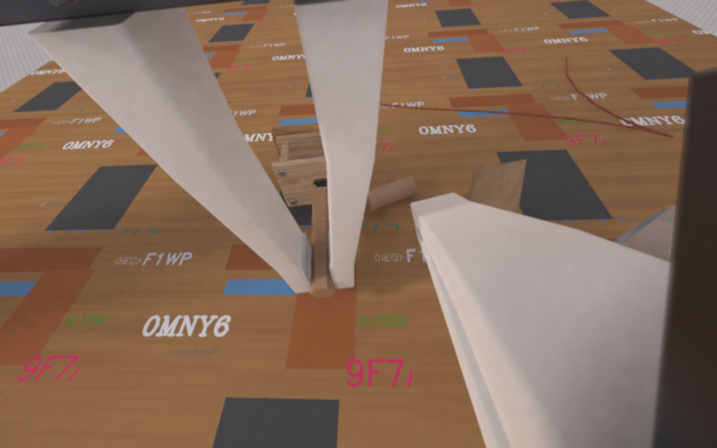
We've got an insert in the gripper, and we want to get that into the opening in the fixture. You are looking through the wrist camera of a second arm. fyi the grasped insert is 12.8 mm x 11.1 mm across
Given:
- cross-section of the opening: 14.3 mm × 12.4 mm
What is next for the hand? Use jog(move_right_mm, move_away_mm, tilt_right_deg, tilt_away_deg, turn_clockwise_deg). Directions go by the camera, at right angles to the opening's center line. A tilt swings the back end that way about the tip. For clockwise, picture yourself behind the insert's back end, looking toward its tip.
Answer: jog(-0.3, 0.0, 0, 0, 0)
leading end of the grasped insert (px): (321, 194)
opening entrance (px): (321, 185)
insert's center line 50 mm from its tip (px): (322, 259)
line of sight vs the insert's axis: 47°
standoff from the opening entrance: 8.9 mm
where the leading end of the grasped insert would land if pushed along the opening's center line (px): (321, 185)
